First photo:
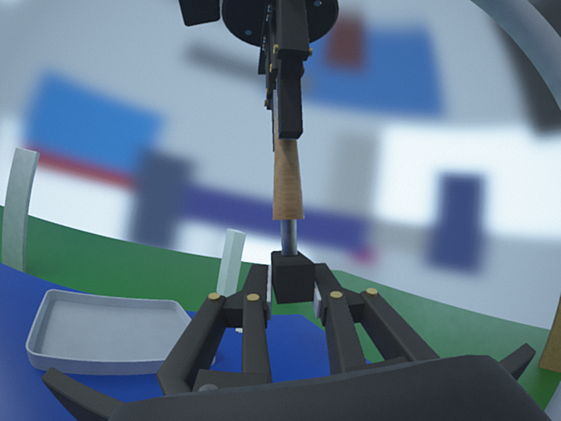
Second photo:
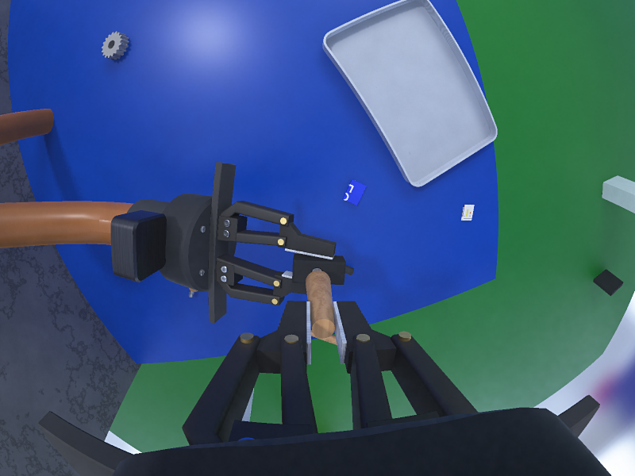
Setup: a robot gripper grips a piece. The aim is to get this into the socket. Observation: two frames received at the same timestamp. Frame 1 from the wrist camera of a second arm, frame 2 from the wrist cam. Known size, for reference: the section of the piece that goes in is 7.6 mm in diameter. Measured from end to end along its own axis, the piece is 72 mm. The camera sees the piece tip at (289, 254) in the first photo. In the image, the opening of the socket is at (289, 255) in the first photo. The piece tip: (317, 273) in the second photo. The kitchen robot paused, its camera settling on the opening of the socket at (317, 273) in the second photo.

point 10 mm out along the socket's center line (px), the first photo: (289, 234)
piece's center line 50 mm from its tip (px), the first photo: (286, 152)
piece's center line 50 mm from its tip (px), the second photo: (320, 305)
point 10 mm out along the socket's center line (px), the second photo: (317, 278)
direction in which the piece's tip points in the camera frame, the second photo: [-0.04, -0.19, 0.98]
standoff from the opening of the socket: 0.2 mm
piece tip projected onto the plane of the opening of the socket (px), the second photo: (316, 273)
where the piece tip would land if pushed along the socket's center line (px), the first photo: (289, 255)
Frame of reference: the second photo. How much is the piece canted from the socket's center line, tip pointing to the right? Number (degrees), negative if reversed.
0
